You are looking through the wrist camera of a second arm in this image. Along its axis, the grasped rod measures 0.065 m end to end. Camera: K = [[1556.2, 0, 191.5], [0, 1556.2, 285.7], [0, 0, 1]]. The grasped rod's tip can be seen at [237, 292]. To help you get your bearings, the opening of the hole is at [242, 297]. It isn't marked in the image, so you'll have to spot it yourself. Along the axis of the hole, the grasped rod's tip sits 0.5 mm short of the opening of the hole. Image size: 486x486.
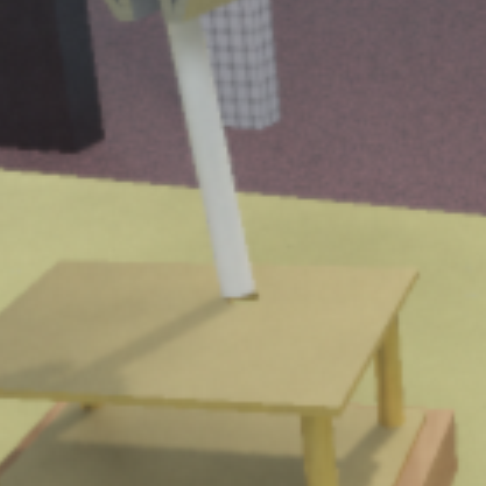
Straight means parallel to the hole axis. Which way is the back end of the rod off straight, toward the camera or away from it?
Away from the camera, by 5°.
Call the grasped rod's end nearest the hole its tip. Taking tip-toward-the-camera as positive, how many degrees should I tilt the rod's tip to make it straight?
-5 degrees
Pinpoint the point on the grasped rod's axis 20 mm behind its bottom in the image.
[216, 185]
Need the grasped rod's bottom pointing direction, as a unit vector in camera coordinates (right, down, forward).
[0.20, 0.94, 0.27]
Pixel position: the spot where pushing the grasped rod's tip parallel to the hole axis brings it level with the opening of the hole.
[238, 294]
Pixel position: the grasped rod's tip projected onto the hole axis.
[241, 294]
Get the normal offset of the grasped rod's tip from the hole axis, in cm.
0.16
